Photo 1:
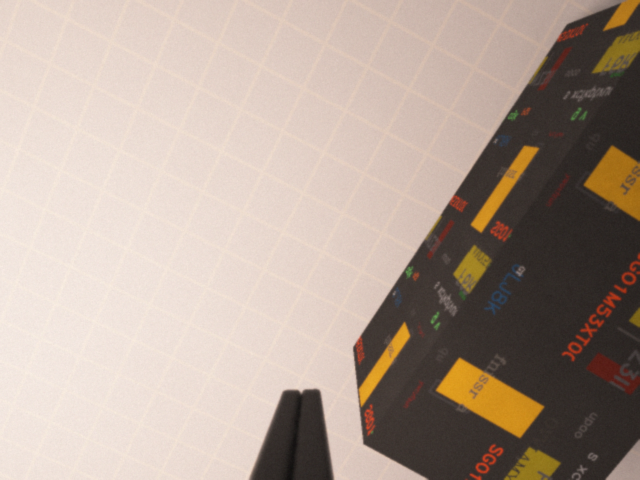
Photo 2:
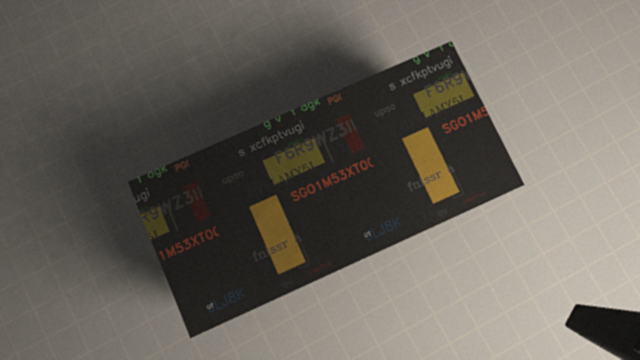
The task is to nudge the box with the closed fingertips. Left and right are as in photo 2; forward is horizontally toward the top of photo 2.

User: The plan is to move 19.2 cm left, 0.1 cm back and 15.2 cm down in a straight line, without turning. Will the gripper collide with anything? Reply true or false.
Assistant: true
